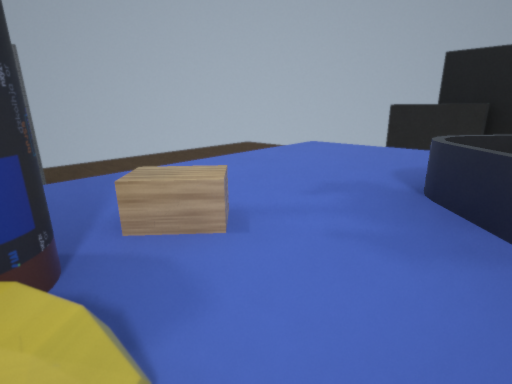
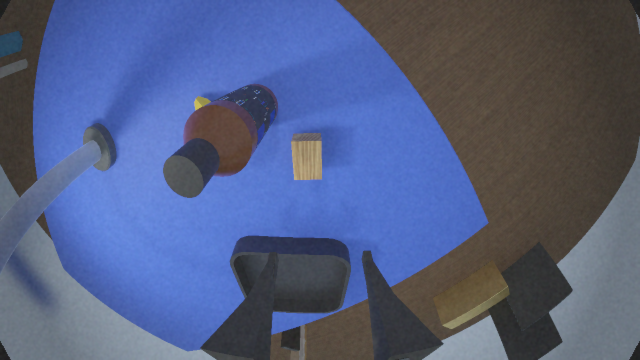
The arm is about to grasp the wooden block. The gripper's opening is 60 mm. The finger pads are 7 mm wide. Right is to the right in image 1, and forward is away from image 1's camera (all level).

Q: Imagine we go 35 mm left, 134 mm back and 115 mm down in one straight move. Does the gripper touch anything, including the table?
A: Yes
